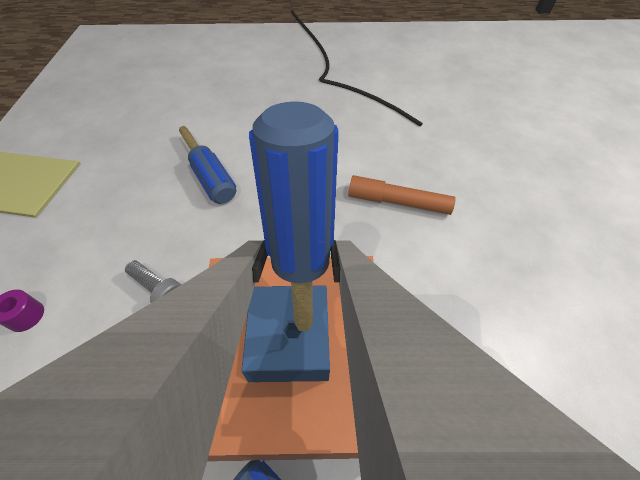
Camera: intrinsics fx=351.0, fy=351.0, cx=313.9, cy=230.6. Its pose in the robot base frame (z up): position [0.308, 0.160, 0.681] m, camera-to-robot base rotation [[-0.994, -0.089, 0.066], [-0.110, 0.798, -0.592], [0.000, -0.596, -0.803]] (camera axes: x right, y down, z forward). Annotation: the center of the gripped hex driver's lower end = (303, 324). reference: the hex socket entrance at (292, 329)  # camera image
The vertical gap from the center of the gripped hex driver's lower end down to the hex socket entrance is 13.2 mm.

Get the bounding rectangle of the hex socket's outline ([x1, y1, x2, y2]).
[284, 322, 301, 337]
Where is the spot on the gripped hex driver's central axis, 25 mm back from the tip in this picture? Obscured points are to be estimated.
(302, 294)
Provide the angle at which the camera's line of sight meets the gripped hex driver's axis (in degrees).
31
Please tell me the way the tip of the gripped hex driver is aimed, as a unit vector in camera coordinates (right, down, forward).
[0.01, 0.72, 0.70]
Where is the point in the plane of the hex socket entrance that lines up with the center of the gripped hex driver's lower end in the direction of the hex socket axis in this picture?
(304, 333)
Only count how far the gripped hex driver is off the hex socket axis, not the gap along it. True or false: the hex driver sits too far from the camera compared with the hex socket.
False
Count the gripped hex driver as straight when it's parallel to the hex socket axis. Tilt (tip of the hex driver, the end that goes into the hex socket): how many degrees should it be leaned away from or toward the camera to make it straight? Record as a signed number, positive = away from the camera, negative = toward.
9°
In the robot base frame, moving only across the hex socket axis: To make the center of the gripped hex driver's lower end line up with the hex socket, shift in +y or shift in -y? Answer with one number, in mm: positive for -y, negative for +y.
+2
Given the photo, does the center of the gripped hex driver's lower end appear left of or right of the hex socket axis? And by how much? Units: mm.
6 mm right
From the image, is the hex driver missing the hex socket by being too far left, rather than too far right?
No
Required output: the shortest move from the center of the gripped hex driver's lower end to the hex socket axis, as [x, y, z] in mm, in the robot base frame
[6.6, -1.5, 0.0]
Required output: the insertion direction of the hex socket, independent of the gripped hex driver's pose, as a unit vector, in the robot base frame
[0.00, 0.00, -1.00]
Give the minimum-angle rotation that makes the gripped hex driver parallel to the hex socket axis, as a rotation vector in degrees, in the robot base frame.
[-9, -1, 0]
